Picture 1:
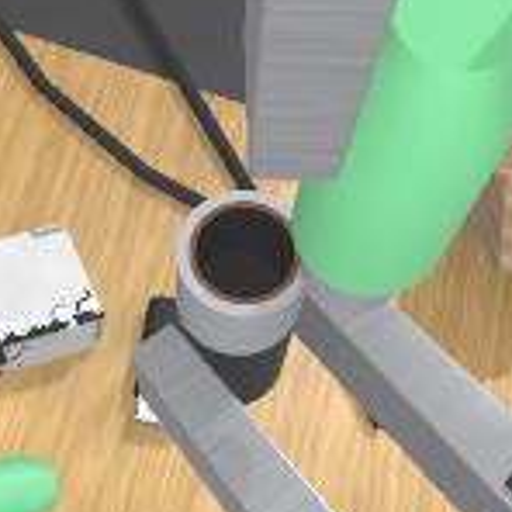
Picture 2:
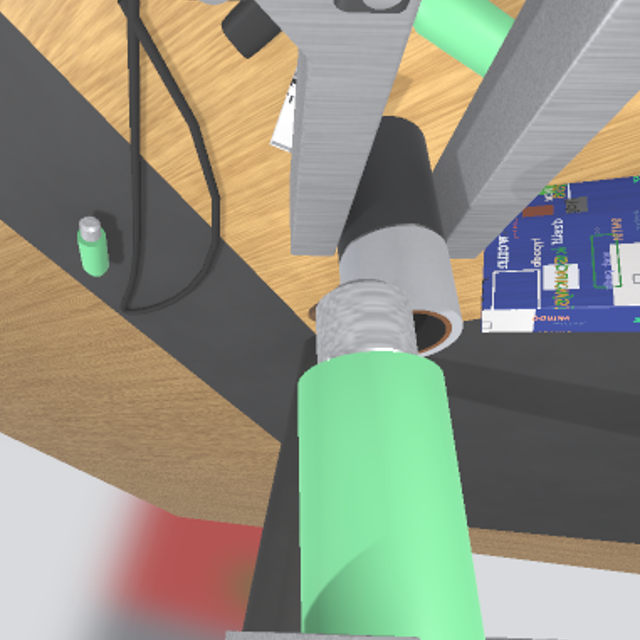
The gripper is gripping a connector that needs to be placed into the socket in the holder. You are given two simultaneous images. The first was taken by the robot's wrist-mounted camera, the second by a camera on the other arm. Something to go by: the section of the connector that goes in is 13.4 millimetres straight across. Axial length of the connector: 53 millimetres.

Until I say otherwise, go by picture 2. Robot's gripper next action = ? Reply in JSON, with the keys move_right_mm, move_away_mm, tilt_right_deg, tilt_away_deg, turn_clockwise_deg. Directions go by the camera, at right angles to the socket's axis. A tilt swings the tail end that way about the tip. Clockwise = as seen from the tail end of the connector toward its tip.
{"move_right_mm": 5.4, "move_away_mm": 13.1, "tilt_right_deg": 1, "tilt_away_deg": 1, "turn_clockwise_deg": 0}
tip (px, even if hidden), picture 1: (348, 273)
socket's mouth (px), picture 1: (244, 252)
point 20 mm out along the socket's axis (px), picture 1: (255, 177)
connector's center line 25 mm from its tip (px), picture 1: (388, 178)
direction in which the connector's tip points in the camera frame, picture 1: [-0.01, 0.27, 0.96]
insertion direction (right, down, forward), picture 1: [0.01, 0.27, 0.96]
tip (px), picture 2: (361, 298)
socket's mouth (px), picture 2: (402, 335)
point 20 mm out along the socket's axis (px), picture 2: (419, 452)
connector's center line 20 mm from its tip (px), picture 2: (372, 428)
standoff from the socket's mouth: 0.3 mm
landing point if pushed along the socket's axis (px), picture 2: (361, 296)
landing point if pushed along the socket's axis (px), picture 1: (347, 274)
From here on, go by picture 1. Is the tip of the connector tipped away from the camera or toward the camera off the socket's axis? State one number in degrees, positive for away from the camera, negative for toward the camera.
-1
